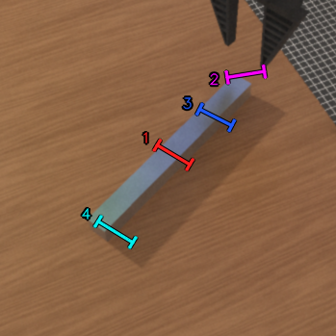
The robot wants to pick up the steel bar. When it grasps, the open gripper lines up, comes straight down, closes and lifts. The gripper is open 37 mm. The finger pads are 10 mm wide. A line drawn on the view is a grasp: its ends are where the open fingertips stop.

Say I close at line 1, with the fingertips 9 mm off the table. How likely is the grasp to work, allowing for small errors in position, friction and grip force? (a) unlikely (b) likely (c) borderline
b
